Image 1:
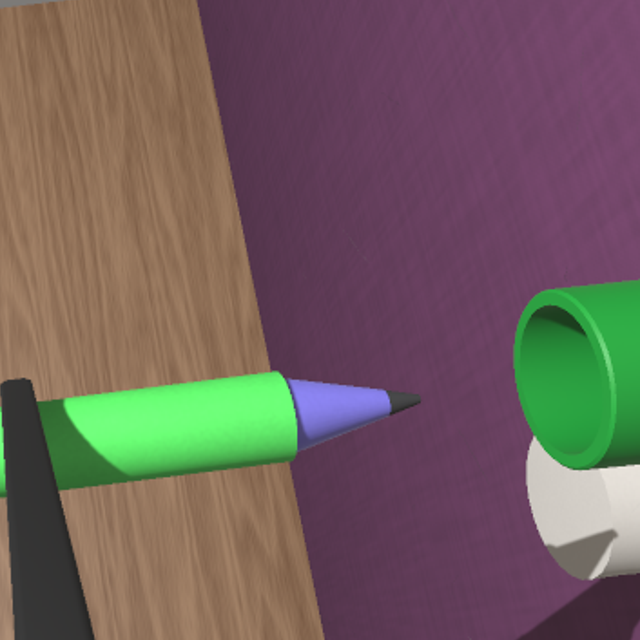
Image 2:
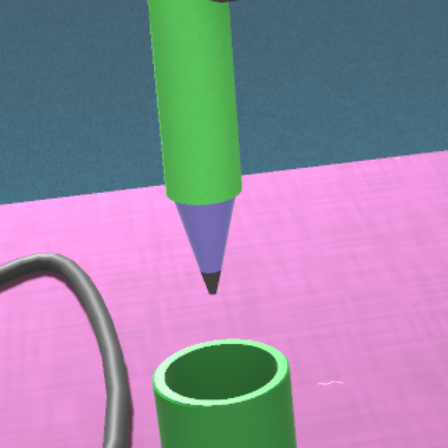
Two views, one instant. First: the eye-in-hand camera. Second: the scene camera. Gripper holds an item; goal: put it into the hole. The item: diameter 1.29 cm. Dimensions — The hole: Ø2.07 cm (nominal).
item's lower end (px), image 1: [419, 398]
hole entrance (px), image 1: [558, 379]
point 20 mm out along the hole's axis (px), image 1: [411, 394]
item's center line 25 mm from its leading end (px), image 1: [243, 421]
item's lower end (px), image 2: [212, 293]
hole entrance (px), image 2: [221, 371]
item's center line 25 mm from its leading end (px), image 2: [201, 159]
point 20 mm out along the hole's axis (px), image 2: [210, 272]
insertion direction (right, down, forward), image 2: [0.03, 0.90, 0.43]
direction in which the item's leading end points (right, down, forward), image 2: [0.01, 0.91, 0.41]
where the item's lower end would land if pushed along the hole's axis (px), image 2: [222, 380]
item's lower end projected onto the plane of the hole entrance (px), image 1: [545, 385]

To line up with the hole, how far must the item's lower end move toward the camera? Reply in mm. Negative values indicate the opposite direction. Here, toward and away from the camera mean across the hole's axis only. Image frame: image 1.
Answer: 3.6

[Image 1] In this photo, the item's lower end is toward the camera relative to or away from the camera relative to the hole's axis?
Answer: away

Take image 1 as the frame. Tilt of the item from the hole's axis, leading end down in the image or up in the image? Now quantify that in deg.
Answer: 1° up

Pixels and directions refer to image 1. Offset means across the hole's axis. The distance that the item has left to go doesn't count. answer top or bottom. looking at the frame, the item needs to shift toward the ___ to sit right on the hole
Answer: top

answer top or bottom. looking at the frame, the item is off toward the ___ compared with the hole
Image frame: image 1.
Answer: bottom

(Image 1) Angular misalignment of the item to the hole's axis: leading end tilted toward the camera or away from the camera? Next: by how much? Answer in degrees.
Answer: 1° away

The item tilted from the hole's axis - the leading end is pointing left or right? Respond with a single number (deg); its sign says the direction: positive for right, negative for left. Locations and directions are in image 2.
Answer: -1

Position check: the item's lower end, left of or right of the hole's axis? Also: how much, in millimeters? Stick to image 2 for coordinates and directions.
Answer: 0.0 mm
